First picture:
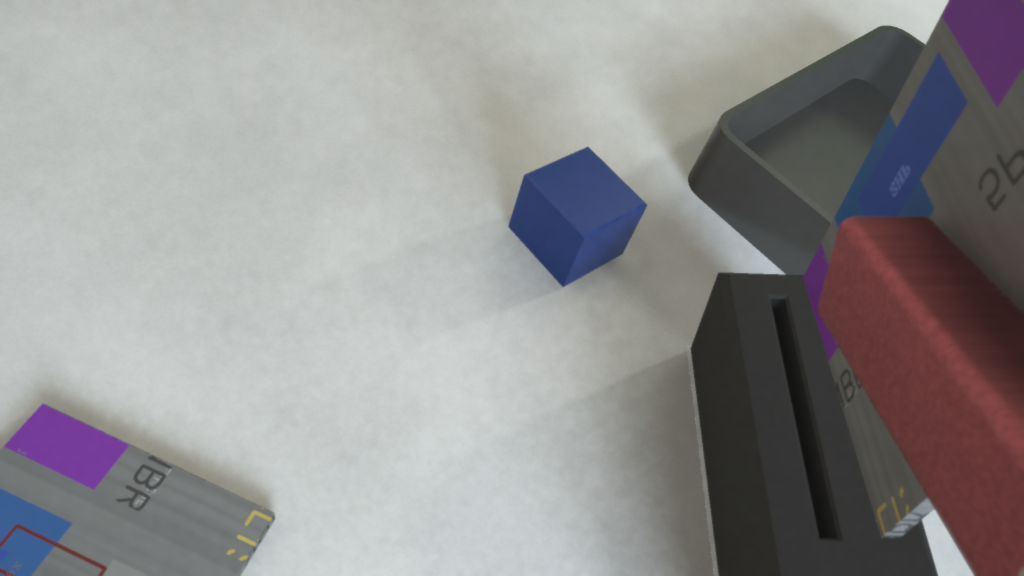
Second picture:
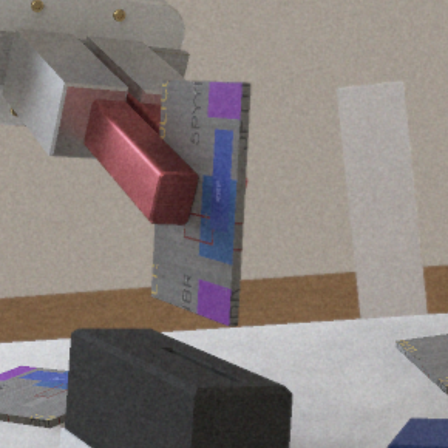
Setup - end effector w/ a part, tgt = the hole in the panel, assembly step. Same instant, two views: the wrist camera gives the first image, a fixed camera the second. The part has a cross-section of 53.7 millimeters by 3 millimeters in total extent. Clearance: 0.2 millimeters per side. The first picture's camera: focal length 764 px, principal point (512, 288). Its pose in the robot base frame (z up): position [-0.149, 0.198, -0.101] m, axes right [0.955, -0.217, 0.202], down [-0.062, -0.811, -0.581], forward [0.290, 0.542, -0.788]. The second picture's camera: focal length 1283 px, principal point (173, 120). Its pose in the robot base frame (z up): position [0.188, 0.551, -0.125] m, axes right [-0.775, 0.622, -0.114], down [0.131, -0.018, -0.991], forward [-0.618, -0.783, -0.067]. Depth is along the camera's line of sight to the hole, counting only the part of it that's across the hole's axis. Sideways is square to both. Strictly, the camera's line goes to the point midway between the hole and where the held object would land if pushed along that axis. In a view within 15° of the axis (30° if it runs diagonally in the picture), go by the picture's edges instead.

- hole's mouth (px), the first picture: (801, 404)
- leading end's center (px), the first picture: (845, 392)
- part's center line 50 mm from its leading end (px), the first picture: (988, 198)
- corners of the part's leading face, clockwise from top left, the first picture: (802, 277), (817, 277), (899, 538), (880, 538)
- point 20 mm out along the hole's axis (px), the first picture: (835, 352)
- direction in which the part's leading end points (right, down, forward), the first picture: [-0.03, 0.61, 0.79]
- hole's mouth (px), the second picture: (202, 363)
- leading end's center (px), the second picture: (191, 310)
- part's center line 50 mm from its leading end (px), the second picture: (200, 147)
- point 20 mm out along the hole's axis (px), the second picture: (206, 297)
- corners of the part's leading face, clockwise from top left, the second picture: (150, 296), (159, 296), (238, 326), (228, 326)
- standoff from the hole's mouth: 15.3 mm
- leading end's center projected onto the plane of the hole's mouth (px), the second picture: (188, 360)
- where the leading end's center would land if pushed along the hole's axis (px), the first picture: (817, 429)

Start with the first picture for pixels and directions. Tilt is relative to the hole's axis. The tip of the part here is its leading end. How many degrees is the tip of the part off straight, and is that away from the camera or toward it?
1.6°, toward the camera

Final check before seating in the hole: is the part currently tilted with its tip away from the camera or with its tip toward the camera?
It is tilted with its tip 1.6° toward the camera.

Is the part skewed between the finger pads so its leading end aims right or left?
left

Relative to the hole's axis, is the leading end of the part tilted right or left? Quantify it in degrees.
left, 0.2°

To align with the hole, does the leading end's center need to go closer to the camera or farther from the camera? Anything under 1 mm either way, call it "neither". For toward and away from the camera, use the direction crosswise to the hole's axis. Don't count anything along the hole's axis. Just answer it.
farther

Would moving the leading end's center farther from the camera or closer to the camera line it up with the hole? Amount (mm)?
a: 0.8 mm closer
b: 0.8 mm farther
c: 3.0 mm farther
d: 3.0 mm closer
c

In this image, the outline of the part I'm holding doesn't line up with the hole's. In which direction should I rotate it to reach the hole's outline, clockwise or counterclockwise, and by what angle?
Clockwise, 2.0°.
